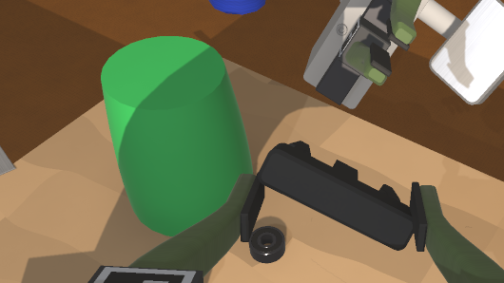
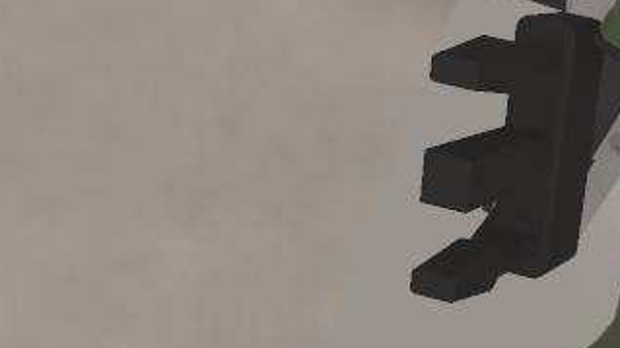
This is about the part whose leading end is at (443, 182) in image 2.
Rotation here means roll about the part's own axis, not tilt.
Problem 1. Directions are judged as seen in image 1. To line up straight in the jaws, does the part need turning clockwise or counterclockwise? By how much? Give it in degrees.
counterclockwise, 23.9°

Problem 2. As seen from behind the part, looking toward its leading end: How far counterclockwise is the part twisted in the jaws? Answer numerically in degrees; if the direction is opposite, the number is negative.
-23.9

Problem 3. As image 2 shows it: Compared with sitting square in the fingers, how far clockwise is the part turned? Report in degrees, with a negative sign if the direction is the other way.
-23.9

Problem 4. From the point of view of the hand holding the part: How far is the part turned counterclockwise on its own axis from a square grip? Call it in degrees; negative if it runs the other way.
-23.9

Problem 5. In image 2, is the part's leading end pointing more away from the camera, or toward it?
toward
